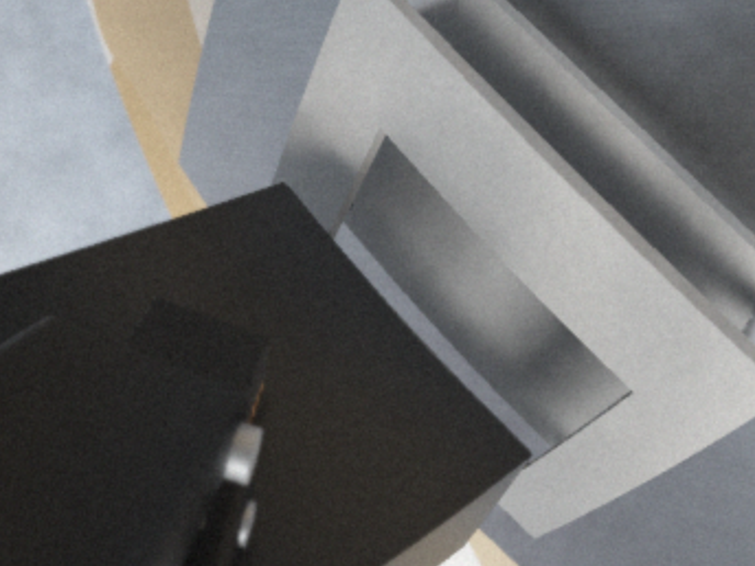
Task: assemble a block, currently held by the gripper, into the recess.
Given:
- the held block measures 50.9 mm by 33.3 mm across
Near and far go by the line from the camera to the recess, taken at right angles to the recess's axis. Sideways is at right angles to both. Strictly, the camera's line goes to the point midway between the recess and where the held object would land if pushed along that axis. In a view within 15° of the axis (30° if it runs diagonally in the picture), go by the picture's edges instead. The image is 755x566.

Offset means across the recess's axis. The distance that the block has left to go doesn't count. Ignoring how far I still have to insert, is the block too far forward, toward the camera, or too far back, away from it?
It's too far back.
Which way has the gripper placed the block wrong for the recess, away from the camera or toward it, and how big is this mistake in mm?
Away from the camera, 2 mm.
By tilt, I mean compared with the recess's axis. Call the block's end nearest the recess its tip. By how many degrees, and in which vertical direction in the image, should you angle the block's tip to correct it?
5° up
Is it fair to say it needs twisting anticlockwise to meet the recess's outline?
No
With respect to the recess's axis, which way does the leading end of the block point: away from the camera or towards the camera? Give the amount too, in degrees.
3° towards
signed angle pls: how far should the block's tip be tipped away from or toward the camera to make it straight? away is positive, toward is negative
+3°
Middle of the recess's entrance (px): [452, 316]
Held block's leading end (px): [375, 373]
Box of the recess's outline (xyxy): [320, 127, 633, 471]
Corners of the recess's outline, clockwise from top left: [379, 127], [633, 392], [520, 471], [320, 251]
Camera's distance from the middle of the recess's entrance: 11.5 cm
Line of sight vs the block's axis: 64°
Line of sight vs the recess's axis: 54°
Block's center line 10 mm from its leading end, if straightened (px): [324, 409]
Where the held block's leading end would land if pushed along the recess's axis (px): [448, 321]
